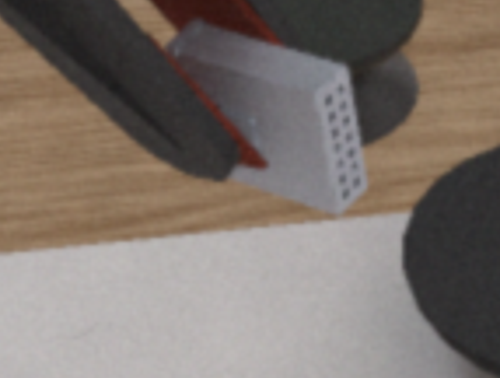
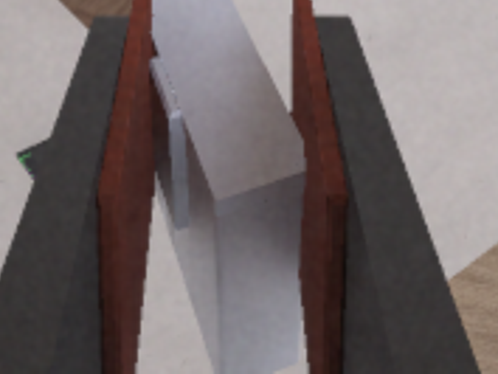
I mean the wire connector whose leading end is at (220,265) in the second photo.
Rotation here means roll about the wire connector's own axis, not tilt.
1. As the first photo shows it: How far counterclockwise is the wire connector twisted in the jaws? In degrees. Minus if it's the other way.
-20
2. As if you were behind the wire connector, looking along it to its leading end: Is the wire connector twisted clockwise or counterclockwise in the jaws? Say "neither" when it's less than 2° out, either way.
counterclockwise
